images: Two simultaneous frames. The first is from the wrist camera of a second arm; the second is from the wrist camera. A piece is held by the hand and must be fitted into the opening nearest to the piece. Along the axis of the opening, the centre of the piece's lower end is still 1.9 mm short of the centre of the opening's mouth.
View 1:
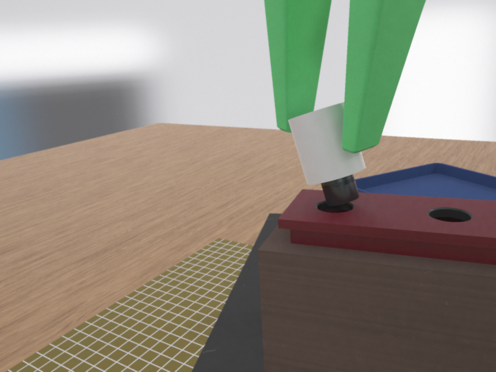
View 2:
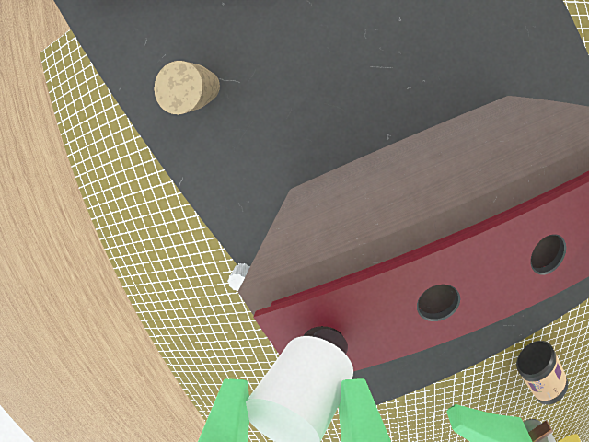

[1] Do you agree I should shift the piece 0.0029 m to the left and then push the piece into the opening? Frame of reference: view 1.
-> Not yet. Swing the piece's rear end 16.1 deg to the right and 9.0 deg toward the viewer, pivoting on its leading end. Then make that move, and guide it straight in.
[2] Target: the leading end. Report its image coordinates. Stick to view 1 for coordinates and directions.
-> [343, 201]
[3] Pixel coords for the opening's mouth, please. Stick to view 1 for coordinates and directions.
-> [334, 206]
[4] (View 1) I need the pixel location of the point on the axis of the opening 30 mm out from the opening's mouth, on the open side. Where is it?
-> [335, 119]
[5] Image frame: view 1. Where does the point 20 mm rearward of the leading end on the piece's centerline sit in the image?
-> [327, 145]
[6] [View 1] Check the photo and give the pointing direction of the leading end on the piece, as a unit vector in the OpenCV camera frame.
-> [0.30, 0.95, 0.08]
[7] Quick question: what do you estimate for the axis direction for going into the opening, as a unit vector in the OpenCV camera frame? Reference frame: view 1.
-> [0.06, 0.95, 0.30]
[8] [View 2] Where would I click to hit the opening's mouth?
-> [323, 342]
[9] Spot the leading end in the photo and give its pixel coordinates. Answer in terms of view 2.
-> [330, 342]
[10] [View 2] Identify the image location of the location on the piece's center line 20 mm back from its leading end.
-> [302, 391]
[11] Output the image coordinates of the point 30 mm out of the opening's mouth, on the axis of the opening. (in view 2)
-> [314, 422]
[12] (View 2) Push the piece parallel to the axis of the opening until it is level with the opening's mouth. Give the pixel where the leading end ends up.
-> [331, 338]
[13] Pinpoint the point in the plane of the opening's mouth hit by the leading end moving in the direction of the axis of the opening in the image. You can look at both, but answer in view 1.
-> [343, 206]
